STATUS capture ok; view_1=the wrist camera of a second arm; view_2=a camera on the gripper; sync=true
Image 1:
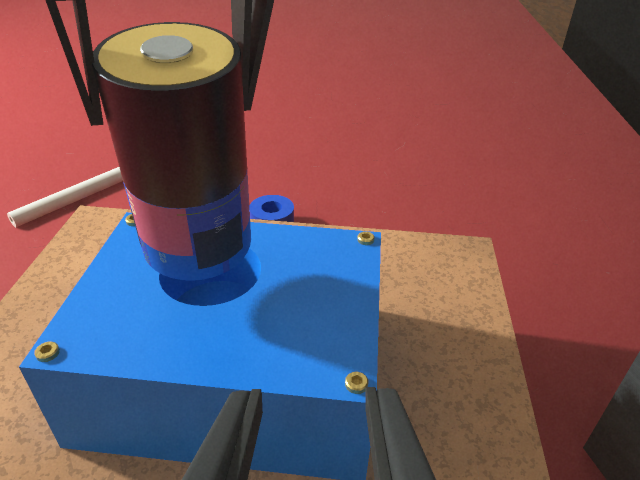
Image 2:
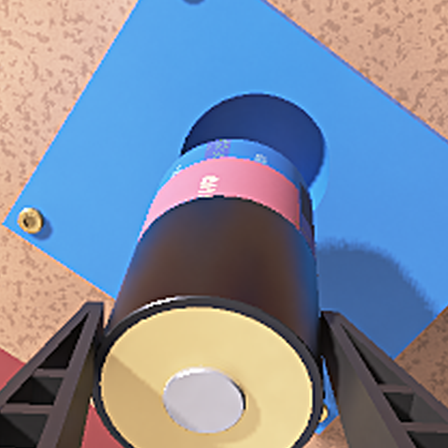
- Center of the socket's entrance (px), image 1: (210, 270)
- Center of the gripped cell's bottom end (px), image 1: (197, 240)
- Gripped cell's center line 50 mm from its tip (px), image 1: (174, 95)
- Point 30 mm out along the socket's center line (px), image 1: (200, 195)
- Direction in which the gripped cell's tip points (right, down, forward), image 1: [-0.05, 0.70, 0.71]
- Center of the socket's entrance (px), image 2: (253, 170)
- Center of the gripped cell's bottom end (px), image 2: (232, 215)
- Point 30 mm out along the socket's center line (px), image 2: (252, 209)
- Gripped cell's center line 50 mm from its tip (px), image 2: (211, 352)
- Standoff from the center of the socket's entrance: 18 mm
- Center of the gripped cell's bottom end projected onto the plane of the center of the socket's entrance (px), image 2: (234, 192)
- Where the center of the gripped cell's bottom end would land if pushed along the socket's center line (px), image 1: (204, 282)
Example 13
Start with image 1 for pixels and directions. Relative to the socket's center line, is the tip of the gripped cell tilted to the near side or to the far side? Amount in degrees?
Far side, 8°
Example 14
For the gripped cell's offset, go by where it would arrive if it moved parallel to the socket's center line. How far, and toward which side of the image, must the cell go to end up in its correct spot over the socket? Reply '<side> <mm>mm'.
right 3mm
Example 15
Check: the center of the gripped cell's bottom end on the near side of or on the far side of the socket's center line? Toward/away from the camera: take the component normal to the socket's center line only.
Near side
